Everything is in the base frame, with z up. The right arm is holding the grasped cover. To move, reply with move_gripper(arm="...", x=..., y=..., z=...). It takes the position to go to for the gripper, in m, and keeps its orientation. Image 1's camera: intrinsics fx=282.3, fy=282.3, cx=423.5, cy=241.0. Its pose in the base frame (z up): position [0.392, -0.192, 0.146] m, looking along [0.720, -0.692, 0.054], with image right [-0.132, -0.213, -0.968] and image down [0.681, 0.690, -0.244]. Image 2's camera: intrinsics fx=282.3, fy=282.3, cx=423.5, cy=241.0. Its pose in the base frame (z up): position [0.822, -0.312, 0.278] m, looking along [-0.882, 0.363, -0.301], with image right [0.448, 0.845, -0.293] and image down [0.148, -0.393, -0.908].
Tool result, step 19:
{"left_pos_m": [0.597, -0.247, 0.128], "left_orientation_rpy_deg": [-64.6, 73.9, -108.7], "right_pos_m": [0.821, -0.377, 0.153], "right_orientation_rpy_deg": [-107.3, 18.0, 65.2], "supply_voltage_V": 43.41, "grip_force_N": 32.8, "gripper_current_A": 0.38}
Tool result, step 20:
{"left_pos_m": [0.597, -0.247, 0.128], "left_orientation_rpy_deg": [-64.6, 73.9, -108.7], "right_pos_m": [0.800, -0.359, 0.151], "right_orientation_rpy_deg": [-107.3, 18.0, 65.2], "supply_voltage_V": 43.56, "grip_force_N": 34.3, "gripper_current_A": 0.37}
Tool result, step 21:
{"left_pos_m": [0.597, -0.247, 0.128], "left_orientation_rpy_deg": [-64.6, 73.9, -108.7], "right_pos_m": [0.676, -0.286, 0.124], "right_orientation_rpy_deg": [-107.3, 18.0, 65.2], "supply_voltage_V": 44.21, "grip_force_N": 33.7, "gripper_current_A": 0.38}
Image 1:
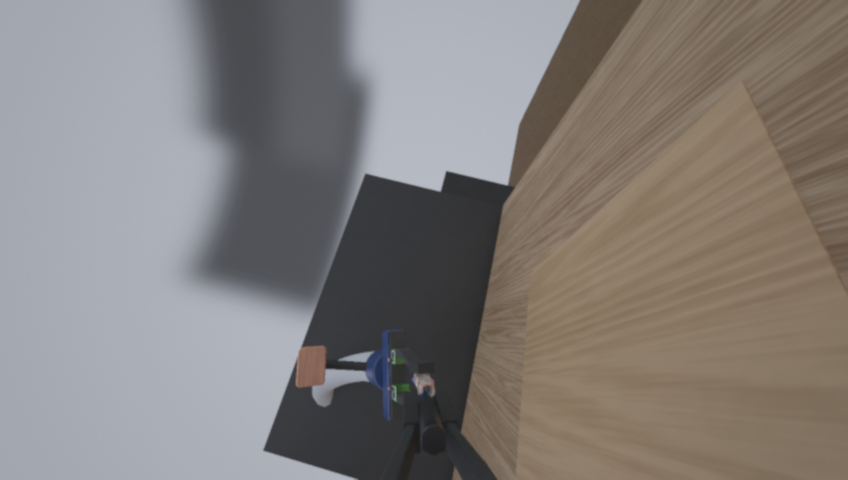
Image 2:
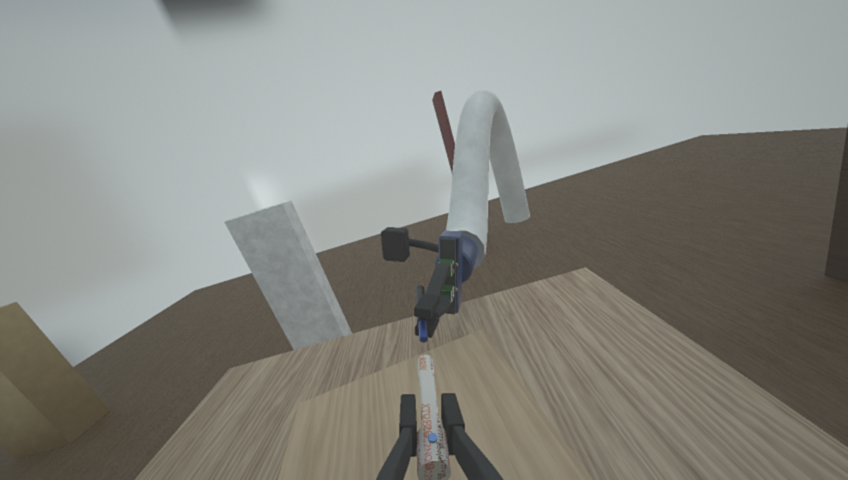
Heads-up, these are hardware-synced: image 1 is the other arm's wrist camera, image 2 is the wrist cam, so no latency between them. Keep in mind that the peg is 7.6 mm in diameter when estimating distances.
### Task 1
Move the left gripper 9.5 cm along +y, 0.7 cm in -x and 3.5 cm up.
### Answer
move_gripper(arm="left", x=0.590, y=-0.152, z=0.163)
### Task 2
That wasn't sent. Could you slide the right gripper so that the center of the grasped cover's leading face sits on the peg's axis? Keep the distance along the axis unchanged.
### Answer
move_gripper(arm="right", x=0.676, y=-0.285, z=0.126)
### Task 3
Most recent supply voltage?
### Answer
44.21 V
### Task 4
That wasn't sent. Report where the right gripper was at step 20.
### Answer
[0.800, -0.359, 0.151]
